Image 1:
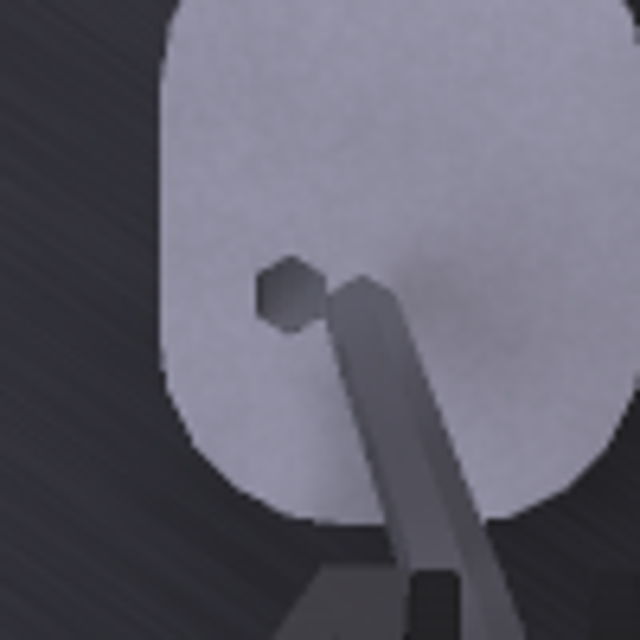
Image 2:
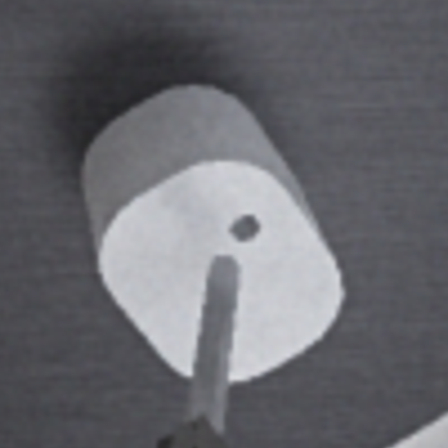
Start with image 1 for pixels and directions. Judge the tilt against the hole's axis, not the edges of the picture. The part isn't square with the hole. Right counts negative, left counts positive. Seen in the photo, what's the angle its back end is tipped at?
-8°
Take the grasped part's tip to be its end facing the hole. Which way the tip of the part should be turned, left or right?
It should be turned to the right.
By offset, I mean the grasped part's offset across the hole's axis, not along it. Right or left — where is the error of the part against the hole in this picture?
Right
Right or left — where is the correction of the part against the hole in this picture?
Left
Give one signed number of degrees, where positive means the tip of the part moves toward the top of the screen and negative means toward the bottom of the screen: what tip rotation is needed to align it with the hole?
-13
